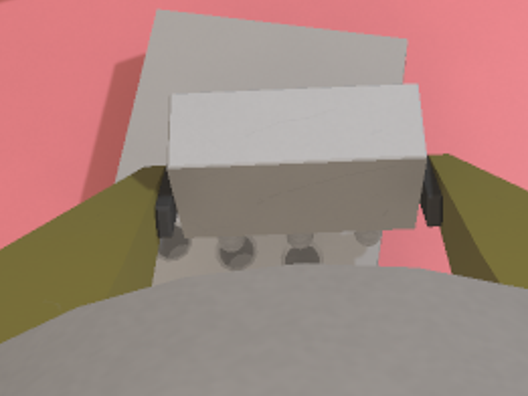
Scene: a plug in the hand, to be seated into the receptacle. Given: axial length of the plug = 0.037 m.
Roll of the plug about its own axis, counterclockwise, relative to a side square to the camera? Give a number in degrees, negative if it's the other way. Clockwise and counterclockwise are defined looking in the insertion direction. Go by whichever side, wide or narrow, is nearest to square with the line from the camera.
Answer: 0

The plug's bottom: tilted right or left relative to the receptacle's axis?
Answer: Left

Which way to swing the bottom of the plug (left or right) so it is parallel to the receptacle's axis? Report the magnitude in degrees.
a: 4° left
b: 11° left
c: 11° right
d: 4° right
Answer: d

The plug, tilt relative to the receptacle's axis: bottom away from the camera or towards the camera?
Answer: Towards

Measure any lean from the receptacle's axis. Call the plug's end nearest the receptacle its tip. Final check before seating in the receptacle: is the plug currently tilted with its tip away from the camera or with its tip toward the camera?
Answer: It is tilted with its tip 10° toward the camera.

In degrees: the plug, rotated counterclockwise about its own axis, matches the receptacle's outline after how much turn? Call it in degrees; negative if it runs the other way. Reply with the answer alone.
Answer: -12

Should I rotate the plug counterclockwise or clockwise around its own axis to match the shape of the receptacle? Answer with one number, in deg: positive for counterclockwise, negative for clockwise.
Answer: -12

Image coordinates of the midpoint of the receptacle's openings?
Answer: (236, 250)

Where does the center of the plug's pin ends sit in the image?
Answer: (299, 236)

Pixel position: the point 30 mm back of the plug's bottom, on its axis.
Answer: (296, 147)

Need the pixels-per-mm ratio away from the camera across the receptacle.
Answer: 5.4

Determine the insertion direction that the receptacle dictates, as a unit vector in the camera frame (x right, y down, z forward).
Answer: [0.06, 0.37, 0.93]

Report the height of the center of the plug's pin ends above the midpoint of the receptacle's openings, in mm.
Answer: 3.8 mm

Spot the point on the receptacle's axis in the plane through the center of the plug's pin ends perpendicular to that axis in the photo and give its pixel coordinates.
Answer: (233, 244)

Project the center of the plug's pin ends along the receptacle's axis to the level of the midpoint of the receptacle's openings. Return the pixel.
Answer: (300, 242)
